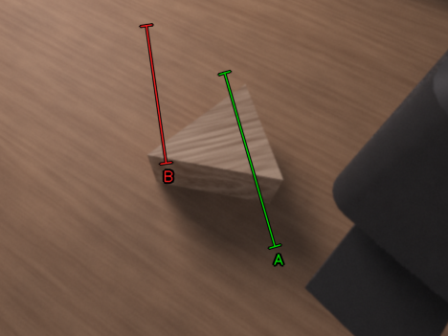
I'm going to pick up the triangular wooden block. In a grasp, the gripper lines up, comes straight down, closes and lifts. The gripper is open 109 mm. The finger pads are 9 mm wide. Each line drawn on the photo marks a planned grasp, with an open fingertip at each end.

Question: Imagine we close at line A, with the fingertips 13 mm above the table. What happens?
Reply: It's held firmly, and lifts cleanly.
